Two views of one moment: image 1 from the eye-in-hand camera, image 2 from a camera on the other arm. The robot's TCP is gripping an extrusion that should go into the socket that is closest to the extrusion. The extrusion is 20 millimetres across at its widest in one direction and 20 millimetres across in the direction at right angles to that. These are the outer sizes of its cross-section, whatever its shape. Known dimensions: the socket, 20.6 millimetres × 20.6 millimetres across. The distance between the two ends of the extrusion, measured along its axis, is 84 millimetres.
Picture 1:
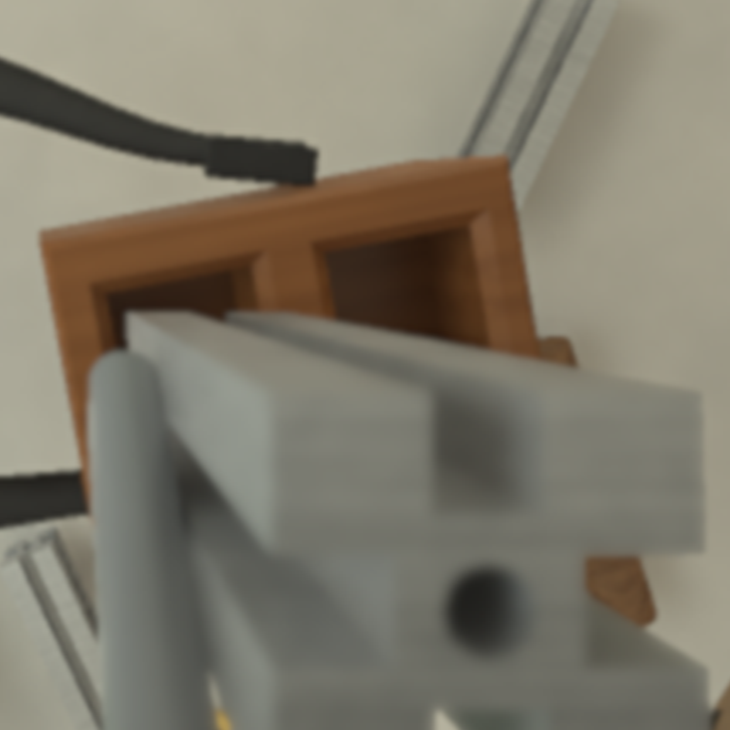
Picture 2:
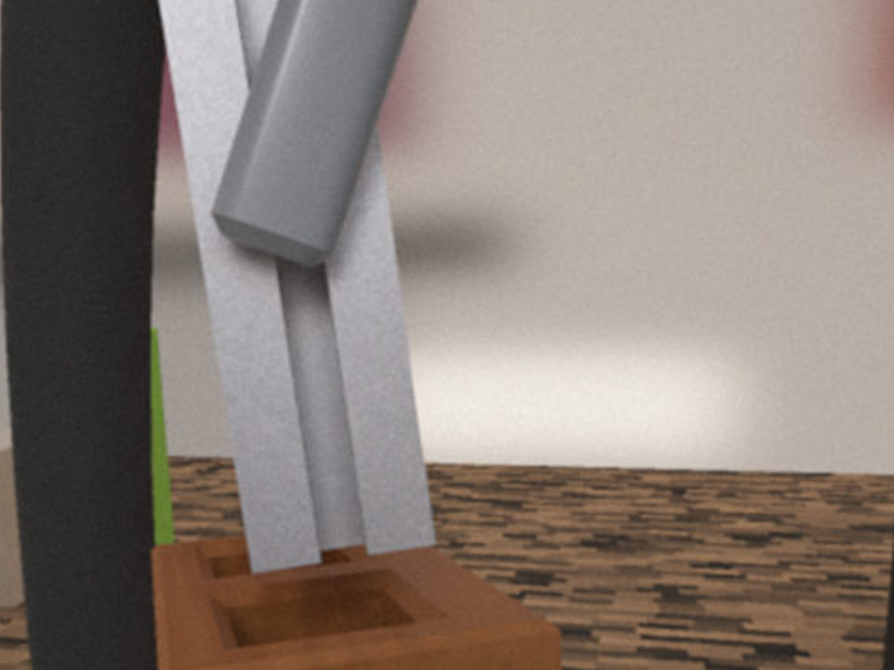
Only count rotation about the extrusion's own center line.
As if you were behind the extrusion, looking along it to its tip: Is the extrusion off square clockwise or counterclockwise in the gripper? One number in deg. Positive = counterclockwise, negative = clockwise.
0

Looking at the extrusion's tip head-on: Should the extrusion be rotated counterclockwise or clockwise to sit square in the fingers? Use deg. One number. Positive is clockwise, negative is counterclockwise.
0

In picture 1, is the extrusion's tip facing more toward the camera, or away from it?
away
